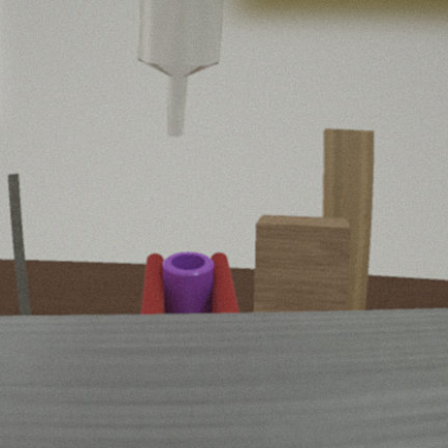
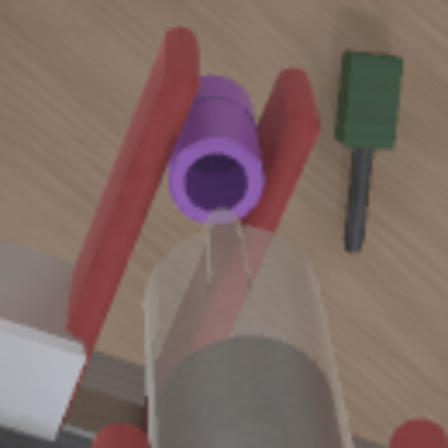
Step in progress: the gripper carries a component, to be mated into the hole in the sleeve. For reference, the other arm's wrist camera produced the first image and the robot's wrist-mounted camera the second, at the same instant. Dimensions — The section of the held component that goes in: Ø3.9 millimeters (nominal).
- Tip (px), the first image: (174, 134)
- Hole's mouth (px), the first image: (188, 261)
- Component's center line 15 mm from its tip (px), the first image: (178, 59)
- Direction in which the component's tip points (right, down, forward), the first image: [-0.04, 0.82, 0.57]
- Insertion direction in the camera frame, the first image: [0.02, 0.85, 0.52]
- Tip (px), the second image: (222, 222)
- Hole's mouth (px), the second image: (216, 183)
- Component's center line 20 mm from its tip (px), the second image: (236, 334)
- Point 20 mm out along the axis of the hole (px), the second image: (221, 259)
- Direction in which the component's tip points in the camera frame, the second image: [-0.05, -0.65, 0.76]
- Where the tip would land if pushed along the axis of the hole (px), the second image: (215, 131)
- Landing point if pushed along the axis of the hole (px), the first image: (176, 250)

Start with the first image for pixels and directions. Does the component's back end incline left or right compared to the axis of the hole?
Right

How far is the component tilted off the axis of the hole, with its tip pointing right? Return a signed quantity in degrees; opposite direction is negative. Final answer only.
-3

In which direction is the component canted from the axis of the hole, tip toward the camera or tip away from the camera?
Away

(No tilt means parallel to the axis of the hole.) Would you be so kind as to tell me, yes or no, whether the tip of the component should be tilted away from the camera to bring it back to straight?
No

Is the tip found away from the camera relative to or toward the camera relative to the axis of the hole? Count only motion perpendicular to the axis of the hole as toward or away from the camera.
Away

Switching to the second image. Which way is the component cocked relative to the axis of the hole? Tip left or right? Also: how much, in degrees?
Left, 1°

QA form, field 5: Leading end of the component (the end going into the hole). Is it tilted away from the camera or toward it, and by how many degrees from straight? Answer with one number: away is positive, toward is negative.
-5°

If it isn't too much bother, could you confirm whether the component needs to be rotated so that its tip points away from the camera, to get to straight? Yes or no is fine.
Yes
